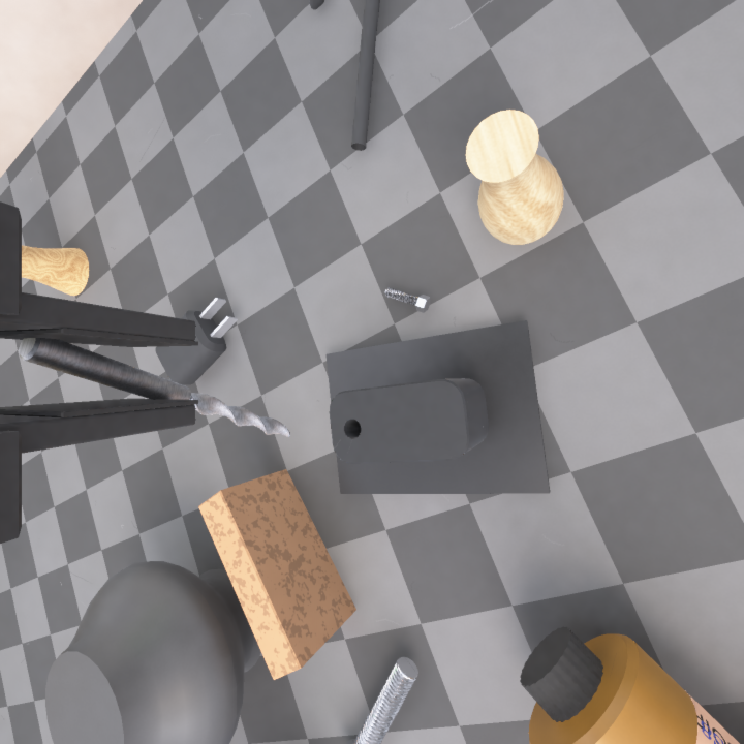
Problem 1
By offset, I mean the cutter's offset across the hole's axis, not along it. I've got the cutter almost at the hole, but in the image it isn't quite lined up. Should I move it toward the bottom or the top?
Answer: bottom
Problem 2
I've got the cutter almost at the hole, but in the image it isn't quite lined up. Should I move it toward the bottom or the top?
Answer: bottom
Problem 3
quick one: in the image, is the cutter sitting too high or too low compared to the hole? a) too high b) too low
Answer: a
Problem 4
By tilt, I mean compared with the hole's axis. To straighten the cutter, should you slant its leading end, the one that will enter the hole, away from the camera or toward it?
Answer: toward
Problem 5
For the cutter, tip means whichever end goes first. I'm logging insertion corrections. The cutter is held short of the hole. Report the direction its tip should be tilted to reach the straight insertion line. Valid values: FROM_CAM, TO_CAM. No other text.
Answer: TO_CAM
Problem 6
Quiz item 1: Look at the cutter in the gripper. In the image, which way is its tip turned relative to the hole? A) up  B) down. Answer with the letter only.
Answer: B
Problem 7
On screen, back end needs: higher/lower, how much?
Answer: Lower, 17.3°
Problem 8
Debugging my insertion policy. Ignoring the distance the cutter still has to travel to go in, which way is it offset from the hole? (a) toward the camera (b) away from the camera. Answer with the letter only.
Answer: b
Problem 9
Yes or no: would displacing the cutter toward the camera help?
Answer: Yes
